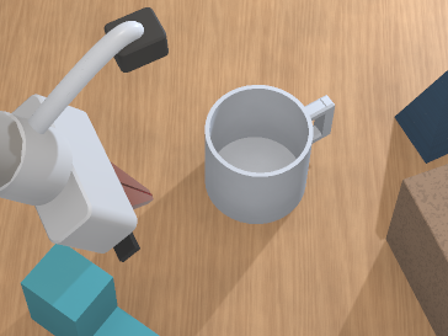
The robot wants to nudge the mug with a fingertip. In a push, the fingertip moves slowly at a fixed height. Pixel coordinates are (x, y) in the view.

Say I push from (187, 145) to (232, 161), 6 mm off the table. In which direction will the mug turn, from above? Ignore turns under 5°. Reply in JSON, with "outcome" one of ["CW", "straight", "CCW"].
{"outcome": "straight"}
